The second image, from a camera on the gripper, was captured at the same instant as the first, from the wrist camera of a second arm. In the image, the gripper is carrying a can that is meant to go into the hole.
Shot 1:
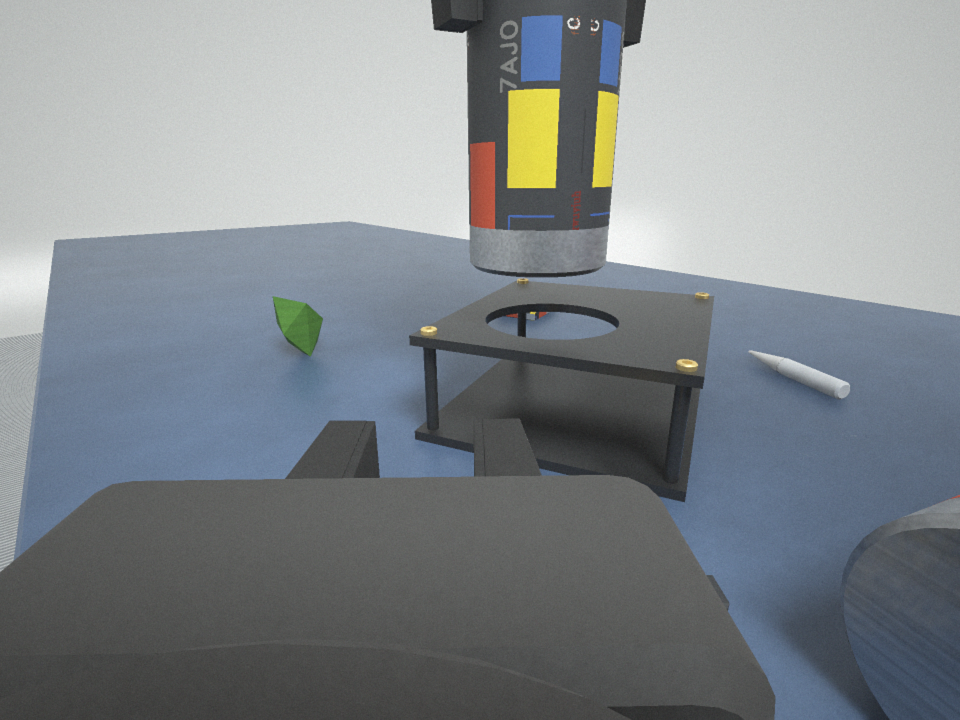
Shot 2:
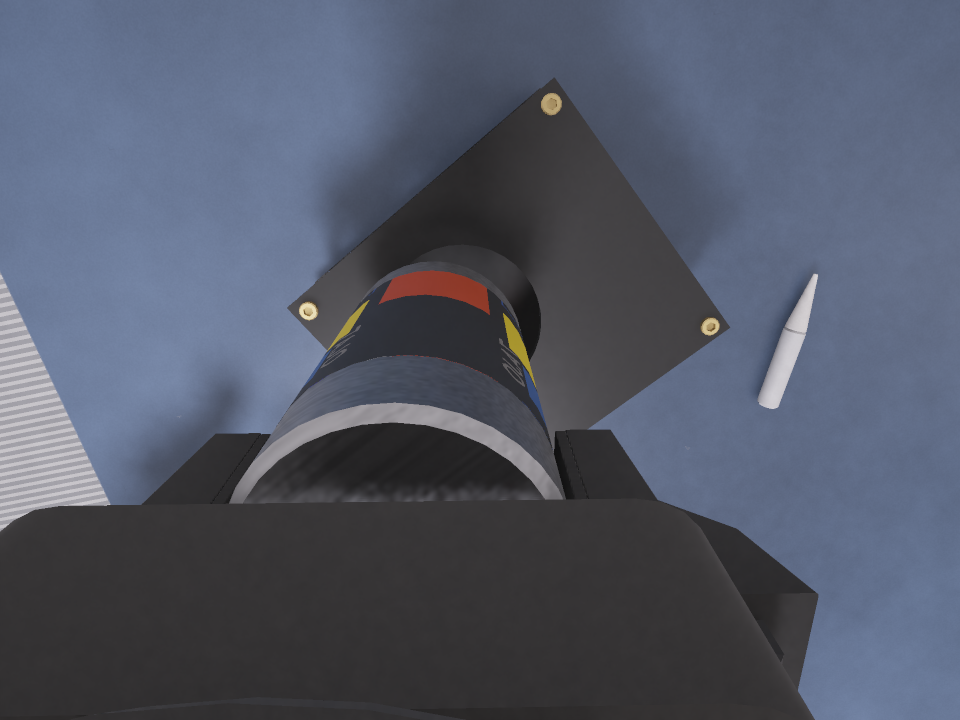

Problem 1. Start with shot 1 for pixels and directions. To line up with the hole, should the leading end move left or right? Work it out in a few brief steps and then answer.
Leading end at [536, 265], hole at [551, 319]
Gap along the axis ≈ 23.1 mm
Pushed straight in, it lands at [535, 321]
Its miss has a component of 16.1 px left
Scale that way ≈ 2.42 px/mm
Offset = 16.1 / 2.42 = 6.7 mm
Answer: Right
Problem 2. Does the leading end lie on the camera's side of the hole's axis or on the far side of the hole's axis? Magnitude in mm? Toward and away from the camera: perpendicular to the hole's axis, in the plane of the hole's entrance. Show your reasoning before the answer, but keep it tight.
Shot 1: leading end at [536, 265], hole at [551, 319]
Shot 2: leading end at [436, 344], hole at [462, 324]
Let g be the gap along the axis, d the offset away from shot 1's camera, and s the offset to the right in shot 1
s ≈ -6.7 mm
In shot 1 it looks 21.1 mm out along the axis: 0.96 g + 0.27 d = 21.1
In shot 2 it looks 6.7 mm out along the axis: 0.28 g - 0.83 d + 0.49 s = 6.7
Solving: g = 23.2 mm, d = -4.2 mm
Answer: 4.2 mm to the camera's side
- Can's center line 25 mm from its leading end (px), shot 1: [538, 199]
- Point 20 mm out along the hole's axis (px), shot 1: [553, 271]
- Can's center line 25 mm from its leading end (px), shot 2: [431, 372]
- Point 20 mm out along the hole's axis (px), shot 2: [461, 341]
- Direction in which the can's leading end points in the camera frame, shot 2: [-0.02, -0.33, 0.94]
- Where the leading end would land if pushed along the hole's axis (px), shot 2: [439, 323]
